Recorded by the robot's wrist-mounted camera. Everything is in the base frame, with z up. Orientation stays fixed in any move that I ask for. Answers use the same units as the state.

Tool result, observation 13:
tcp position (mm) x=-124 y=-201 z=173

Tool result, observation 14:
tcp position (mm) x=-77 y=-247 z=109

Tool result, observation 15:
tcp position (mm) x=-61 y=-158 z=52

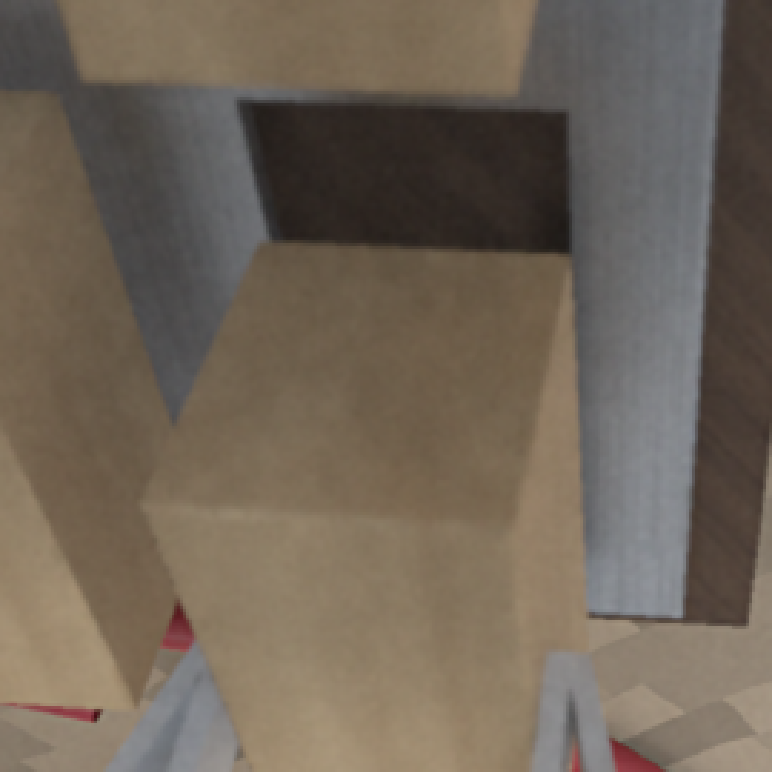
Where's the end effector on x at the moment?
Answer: -61 mm
